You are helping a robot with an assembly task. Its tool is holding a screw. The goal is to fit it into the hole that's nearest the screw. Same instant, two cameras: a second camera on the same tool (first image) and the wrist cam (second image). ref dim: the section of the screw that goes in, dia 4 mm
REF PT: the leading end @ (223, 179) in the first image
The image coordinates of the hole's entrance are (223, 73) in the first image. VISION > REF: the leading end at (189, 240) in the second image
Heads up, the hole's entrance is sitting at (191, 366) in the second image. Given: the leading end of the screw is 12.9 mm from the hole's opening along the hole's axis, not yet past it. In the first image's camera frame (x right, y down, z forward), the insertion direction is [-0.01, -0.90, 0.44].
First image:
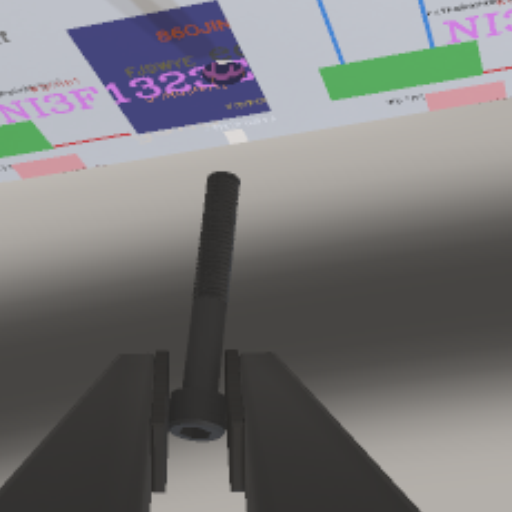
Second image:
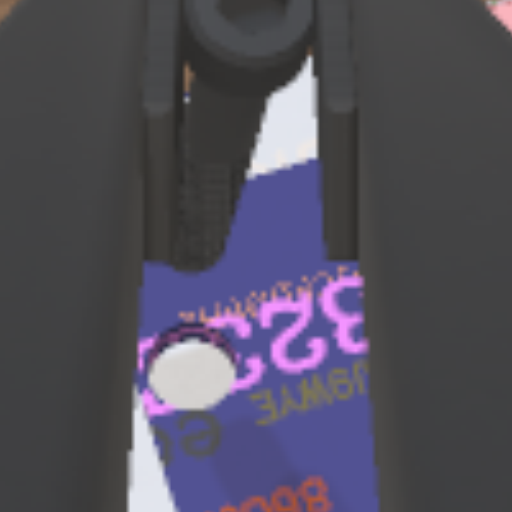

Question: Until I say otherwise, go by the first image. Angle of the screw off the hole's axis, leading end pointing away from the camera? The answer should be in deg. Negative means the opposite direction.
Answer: 1

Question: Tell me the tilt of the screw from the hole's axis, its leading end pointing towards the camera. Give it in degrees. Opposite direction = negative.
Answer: -1

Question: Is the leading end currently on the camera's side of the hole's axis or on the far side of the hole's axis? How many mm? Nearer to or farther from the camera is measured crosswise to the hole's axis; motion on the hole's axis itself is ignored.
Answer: 2.5 mm to the far side

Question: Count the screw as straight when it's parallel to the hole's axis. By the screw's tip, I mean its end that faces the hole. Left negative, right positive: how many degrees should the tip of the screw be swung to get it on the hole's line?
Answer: -7°
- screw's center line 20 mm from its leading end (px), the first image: (206, 338)
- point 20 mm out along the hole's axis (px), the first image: (226, 224)
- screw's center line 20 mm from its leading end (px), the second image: (228, 94)
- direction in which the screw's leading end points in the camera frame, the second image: [-0.11, 0.51, 0.85]
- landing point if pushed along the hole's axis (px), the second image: (194, 323)
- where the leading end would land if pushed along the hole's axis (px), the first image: (221, 85)

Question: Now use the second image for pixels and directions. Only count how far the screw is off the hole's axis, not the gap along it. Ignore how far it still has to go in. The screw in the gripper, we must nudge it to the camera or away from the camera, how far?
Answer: To the camera, 2.5 mm.

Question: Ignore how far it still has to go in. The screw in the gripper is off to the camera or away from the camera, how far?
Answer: Away from the camera, 2.5 mm.
